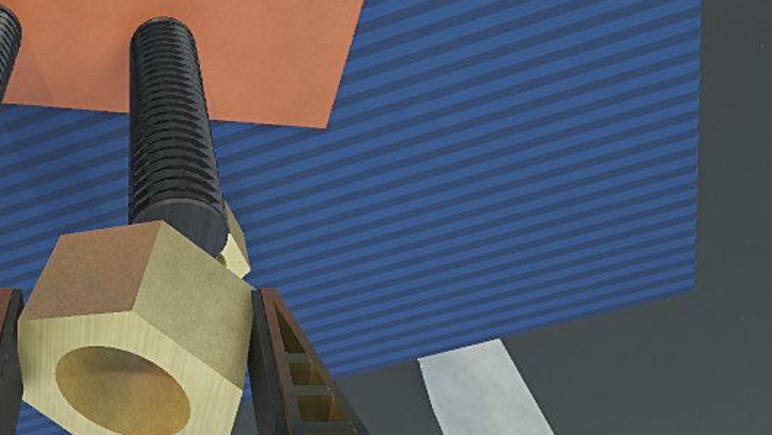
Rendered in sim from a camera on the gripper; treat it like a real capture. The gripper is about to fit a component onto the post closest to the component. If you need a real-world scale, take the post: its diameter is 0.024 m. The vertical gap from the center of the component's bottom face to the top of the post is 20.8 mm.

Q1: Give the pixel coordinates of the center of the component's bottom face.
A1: (150, 298)
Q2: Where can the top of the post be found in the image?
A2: (178, 238)
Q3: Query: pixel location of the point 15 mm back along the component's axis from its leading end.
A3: (129, 366)
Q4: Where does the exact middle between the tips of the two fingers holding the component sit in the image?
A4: (137, 321)
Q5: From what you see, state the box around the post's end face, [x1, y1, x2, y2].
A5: [131, 202, 225, 271]
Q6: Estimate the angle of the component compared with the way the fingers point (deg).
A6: 14.6
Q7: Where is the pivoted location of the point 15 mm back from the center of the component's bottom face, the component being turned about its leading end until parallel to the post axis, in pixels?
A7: (152, 368)
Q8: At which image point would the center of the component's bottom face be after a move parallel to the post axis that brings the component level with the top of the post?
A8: (148, 223)
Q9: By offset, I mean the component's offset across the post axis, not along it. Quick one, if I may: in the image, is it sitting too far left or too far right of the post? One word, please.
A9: left
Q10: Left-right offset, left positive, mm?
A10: 6.7 mm
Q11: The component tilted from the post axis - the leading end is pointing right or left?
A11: Right
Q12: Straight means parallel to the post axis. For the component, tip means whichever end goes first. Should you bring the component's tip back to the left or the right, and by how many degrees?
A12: The left, 15.7°
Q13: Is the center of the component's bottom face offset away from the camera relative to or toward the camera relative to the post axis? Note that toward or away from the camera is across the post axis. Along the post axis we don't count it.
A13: Toward
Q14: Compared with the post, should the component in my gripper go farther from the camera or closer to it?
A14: It should go farther from the camera.
